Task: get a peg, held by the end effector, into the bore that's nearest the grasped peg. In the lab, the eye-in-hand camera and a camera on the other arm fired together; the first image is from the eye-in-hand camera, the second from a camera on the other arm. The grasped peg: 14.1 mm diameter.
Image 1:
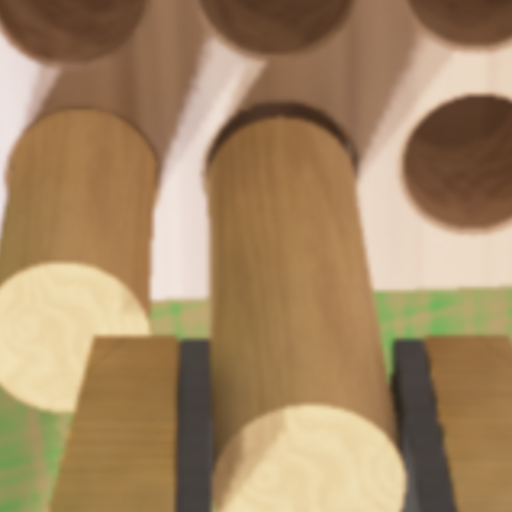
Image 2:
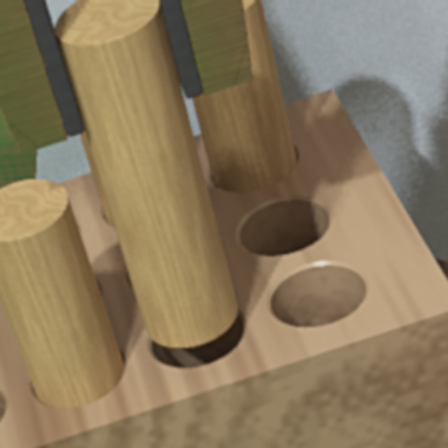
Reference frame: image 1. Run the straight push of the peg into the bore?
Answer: Yes. It's lined up and straight, so push it straight in.
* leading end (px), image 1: (280, 186)
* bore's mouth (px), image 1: (280, 172)
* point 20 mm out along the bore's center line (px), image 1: (287, 267)
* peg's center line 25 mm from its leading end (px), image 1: (292, 312)
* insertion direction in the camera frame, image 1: [0.00, -0.49, 0.87]
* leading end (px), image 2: (191, 316)
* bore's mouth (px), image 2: (196, 333)
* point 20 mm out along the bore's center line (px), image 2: (166, 229)
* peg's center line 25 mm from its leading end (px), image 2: (153, 181)
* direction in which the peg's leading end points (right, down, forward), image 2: [0.30, 0.70, 0.64]
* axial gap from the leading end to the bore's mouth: 3.5 mm
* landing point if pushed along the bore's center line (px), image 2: (196, 333)
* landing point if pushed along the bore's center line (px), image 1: (279, 171)
